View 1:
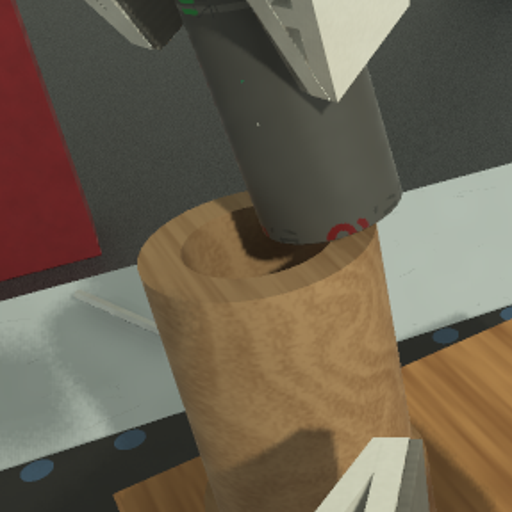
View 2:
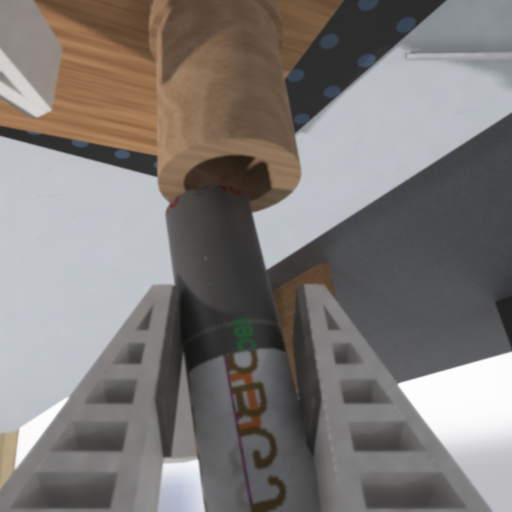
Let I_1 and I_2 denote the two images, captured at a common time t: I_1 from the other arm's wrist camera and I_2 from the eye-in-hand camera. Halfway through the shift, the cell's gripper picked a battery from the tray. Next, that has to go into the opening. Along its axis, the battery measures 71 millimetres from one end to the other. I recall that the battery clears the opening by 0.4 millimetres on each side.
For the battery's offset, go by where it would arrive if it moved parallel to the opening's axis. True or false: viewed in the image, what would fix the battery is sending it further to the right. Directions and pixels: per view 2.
True
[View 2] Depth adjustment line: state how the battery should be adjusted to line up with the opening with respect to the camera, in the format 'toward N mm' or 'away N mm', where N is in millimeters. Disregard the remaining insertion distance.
toward 9.6 mm
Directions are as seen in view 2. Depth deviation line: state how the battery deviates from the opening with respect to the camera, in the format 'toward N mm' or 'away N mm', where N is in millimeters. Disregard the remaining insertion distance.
away 9.6 mm
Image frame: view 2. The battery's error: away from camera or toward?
Away from the camera.
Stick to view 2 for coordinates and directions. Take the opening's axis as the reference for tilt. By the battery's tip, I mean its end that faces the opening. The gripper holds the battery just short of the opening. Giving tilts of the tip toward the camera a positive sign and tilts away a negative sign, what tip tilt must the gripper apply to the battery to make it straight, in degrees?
+3°
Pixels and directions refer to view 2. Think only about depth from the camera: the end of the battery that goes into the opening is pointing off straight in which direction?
Away from the camera
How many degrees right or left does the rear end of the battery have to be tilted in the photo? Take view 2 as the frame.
6° left.
